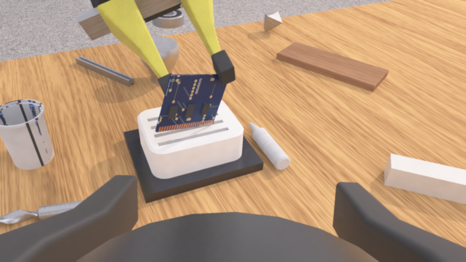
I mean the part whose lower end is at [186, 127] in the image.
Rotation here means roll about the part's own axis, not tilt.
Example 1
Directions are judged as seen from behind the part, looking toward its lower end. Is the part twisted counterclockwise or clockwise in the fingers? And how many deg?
23 degrees counterclockwise
